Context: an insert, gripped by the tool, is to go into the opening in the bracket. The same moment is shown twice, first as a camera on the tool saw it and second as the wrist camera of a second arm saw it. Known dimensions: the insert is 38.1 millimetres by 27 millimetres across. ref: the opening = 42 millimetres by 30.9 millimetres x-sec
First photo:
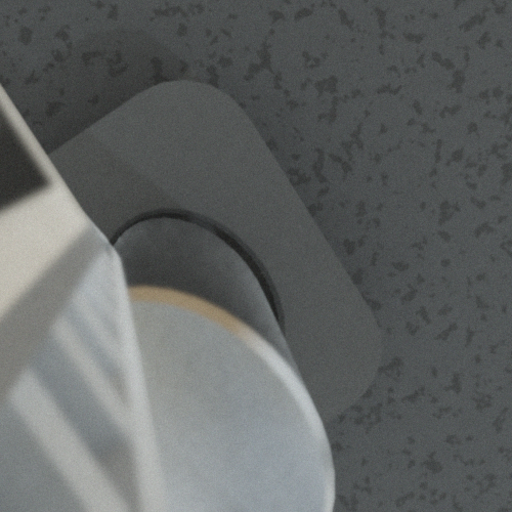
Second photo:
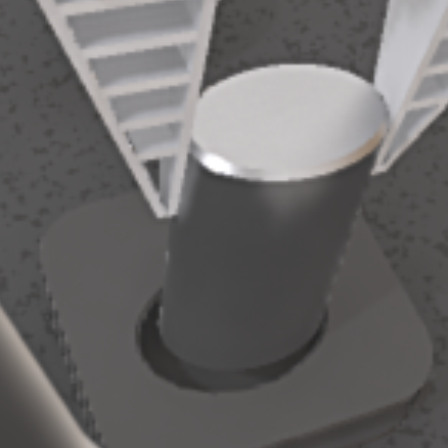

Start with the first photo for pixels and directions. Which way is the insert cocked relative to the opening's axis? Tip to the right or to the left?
Right

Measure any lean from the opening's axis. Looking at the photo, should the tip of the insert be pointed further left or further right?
It should be pointed further left.

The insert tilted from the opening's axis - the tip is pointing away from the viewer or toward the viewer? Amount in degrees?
Away, 3°

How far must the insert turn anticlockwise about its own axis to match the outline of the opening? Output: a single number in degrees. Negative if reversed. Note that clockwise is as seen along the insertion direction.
-4

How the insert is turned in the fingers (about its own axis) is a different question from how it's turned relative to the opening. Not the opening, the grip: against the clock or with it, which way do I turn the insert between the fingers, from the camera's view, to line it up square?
with

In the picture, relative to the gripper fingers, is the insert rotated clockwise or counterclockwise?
It's rotated counterclockwise.

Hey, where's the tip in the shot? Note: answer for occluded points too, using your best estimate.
(190, 306)

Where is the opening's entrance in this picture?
(193, 312)

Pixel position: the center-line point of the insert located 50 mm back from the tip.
(189, 413)

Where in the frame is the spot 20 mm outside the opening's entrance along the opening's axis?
(205, 347)

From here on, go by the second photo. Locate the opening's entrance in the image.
(232, 324)

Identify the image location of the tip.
(241, 318)

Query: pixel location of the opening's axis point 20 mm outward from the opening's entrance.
(239, 273)

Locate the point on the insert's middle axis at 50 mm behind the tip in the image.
(279, 153)

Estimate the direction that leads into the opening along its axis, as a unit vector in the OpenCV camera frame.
[-0.01, 0.51, 0.86]

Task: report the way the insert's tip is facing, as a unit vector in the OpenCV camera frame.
[-0.07, 0.58, 0.81]

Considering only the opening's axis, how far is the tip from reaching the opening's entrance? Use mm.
2.0 mm

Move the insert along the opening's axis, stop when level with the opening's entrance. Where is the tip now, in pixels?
(240, 322)

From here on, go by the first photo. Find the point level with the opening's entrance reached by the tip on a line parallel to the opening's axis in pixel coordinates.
(189, 303)
